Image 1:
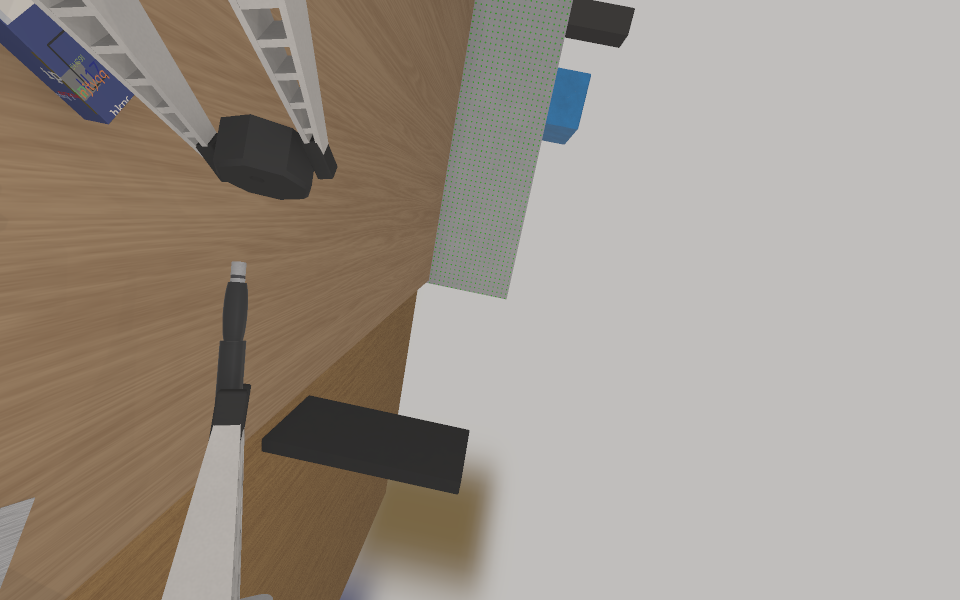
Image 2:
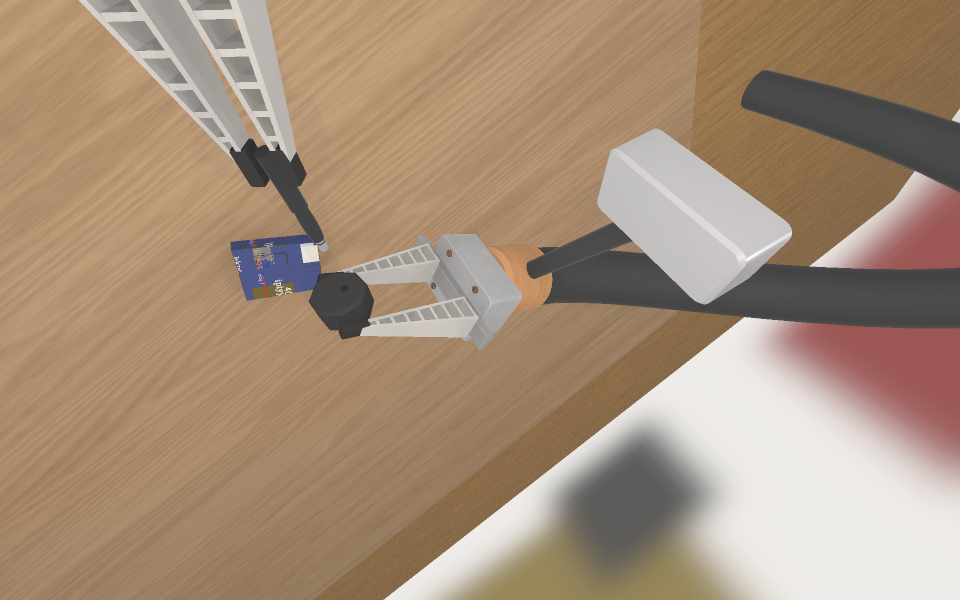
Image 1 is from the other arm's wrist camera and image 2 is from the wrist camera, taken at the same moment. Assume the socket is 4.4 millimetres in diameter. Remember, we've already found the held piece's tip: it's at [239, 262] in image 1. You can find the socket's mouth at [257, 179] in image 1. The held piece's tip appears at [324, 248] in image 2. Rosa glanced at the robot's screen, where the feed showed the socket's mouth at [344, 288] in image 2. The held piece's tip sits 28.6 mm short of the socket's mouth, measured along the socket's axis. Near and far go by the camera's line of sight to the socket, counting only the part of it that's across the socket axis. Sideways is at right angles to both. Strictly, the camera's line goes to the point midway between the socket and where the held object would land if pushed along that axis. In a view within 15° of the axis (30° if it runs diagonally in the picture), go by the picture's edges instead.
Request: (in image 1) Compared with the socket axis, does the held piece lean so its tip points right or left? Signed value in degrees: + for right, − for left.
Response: -4.2

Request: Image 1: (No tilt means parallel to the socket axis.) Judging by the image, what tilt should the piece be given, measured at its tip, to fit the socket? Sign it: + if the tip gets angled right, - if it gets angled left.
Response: 4.2°

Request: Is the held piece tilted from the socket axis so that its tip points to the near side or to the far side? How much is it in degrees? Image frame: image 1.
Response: 0.3 deg to the near side

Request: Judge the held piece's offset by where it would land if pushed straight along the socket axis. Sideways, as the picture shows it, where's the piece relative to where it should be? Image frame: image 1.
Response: Too far left

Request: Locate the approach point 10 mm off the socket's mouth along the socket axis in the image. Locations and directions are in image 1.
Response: [252, 207]

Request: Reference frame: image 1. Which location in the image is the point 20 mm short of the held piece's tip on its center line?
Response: [234, 324]

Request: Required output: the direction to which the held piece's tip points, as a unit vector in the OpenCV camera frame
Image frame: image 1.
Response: [0.02, -1.00, 0.08]

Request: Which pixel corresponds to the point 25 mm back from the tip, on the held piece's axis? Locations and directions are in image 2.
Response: [299, 208]

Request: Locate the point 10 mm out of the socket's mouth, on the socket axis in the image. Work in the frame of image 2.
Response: [338, 276]

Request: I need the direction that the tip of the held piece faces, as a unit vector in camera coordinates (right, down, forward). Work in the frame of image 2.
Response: [0.03, 0.53, 0.85]

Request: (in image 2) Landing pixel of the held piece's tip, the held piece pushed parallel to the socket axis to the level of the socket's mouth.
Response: [344, 286]

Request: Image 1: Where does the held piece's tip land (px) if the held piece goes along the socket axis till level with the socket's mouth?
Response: [253, 178]

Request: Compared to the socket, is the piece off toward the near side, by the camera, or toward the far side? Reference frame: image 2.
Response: Toward the far side, 1 mm.

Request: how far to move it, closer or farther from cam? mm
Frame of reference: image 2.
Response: closer, 1 mm
